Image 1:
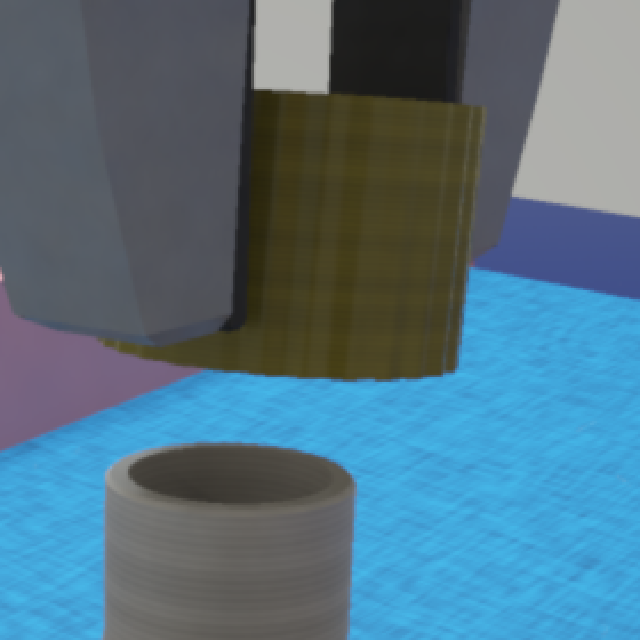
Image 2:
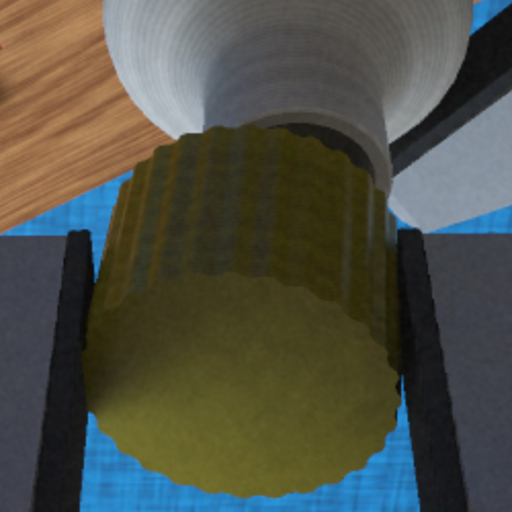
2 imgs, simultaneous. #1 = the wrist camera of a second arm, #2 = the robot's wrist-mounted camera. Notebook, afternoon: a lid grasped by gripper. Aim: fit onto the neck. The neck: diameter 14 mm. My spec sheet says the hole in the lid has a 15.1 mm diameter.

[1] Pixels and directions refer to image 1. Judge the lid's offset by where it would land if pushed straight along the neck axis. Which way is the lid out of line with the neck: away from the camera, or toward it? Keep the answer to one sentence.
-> It is out of line away from the camera.

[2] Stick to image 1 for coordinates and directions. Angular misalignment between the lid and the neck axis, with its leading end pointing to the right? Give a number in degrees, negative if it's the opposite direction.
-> -3

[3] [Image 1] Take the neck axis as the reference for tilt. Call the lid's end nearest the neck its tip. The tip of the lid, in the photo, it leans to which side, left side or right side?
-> left

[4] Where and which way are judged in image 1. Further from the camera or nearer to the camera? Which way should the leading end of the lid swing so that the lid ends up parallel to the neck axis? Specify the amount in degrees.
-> Further, 4°

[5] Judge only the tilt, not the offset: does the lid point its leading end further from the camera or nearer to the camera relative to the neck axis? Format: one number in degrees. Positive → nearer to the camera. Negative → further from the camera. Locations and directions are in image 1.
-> 4
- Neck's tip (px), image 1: [230, 473]
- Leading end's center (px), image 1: [276, 351]
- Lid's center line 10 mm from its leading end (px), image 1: [291, 170]
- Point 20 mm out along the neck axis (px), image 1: [240, 107]
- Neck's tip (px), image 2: [297, 184]
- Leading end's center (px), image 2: [253, 237]
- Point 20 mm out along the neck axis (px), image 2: [311, 393]
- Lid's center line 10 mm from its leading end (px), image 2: [242, 343]
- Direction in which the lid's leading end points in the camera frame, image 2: [0.15, -0.54, 0.83]
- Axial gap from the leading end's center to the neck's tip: 6 mm
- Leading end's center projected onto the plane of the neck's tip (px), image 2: [251, 177]
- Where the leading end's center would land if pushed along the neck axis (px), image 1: [272, 462]
